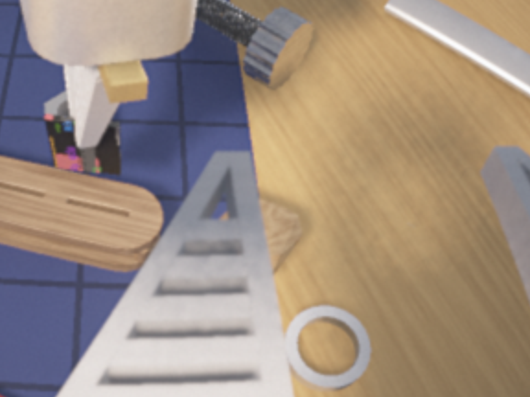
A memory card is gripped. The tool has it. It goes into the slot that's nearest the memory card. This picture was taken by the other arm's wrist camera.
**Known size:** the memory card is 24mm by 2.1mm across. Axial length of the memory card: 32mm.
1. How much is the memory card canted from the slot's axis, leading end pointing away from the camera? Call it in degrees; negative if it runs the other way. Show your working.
If it were straight, the memory card would be seen about 38° from end-on
It's seen about 29° from end-on
Its rear end leans 38 - 29 = 9° nearer to the camera, so its leading end points further from the camera
Final answer: +9
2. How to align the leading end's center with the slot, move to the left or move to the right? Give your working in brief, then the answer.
Leading end at (87, 169), slot at (97, 206)
Gap along the axis ≈ 21.8 mm
Pushed straight in, it lands at (88, 203)
Its miss has a component of 9.2 px to the left
Scale that way ≈ 2.62 px/mm
Offset = 9.2 / 2.62 = 3.5 mm
Final answer: right
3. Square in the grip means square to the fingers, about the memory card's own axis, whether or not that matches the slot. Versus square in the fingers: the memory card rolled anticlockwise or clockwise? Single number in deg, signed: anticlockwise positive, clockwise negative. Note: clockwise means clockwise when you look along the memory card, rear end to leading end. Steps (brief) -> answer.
Across its leading end, its midline runs from (54, 165) to (121, 173)
Square in the fingers, that would run from (54, 176) to (120, 161)
So it's rolled about 23° clockwise
Final answer: -23
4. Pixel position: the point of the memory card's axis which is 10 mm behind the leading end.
(86, 155)
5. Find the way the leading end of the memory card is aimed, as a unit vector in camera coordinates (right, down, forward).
[-0.01, 0.56, 0.83]
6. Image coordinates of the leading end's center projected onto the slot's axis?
(97, 171)
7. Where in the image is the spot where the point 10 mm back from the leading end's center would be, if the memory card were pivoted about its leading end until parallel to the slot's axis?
(87, 151)
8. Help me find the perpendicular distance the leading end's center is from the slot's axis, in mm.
3.7 mm
